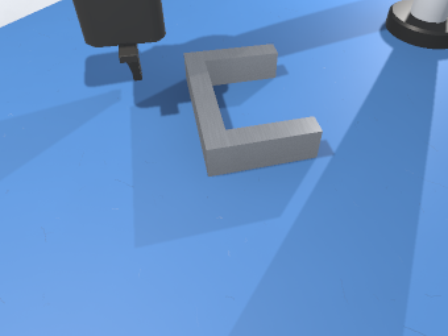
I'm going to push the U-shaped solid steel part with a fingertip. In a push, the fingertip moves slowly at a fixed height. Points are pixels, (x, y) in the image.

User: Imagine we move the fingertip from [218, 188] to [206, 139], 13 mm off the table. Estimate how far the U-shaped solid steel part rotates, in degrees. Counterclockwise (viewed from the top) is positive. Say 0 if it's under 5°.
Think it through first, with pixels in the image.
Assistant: In the image, it goes mostly up.
The center of mass is at [231, 102].
The push's line passes left of the center of mass.
Pushing up, left of the center of mass, turns it clockwise.
Answer: -10
